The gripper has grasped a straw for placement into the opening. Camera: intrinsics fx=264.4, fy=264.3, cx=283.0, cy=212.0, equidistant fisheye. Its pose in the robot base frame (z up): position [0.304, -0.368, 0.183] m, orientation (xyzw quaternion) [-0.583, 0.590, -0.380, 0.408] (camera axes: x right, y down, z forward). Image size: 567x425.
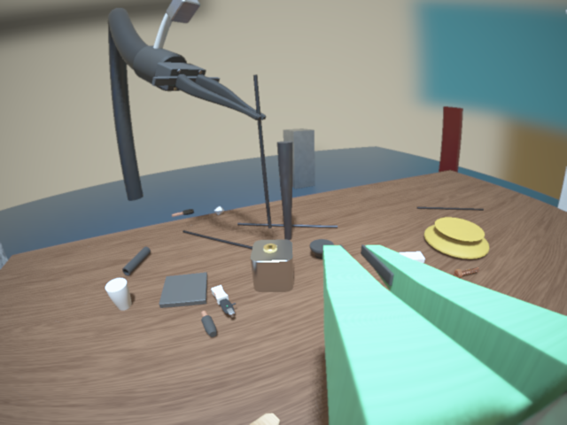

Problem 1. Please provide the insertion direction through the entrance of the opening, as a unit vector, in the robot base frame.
[0.00, 0.00, -1.00]
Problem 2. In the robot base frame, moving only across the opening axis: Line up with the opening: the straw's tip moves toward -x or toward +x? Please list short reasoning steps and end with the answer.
Move to the right ≈ -1.3 mm, along [0.09, -1.00, 0.00]
Move further from the camera ≈ -19.5 mm, along [1.00, 0.09, 0.00]
x: -1.3 × 0.09 + -19.5 × 1.0 = -19.6 mm
So: -x
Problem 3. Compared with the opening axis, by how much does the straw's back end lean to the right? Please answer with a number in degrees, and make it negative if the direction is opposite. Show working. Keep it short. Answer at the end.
Lower end at (270, 227)
50 mm back along its center line: (265, 184)
If it were straight, that would be at (267, 184)
The difference has a component of 1.8 px to the left
At about 0.95 px/mm, that's 1.8 / 0.95 = 1.9 mm
Its back end leans asin(1.9 / 50) = 2° that way, so its lower end points to the right
So: -2
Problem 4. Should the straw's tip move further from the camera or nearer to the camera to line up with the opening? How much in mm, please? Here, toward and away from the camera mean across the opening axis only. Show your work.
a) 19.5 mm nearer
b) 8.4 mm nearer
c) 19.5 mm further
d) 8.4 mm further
Lower end at (270, 227), opening at (270, 246)
Gap along the axis ≈ 13.4 mm
Pushed straight in, it lands at (270, 238)
Its miss has a component of 8.4 px further from the camera
Scale that way ≈ 0.43 px/mm
Offset = 8.4 / 0.43 = 19.5 mm
So: a
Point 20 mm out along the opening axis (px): (269, 230)
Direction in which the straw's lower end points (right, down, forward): [0.08, 0.93, 0.36]
